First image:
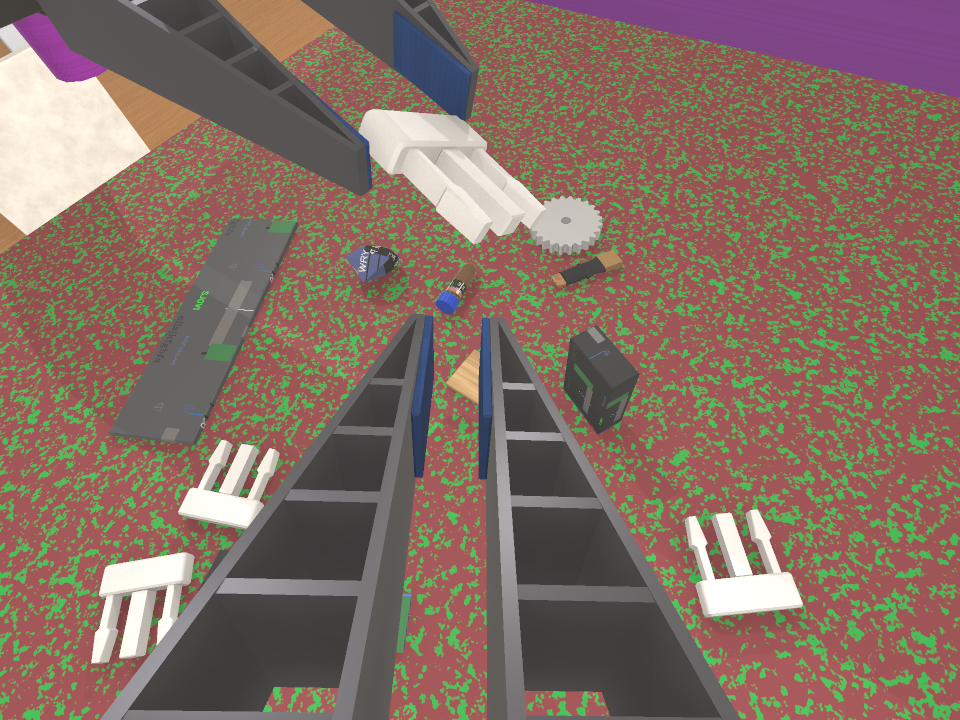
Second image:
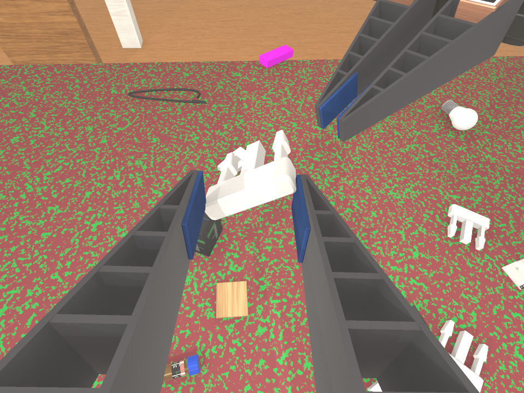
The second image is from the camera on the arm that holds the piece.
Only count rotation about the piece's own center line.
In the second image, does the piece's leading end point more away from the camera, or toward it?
Away
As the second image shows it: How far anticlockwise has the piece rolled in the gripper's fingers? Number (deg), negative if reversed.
31
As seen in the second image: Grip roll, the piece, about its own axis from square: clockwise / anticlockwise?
Anticlockwise
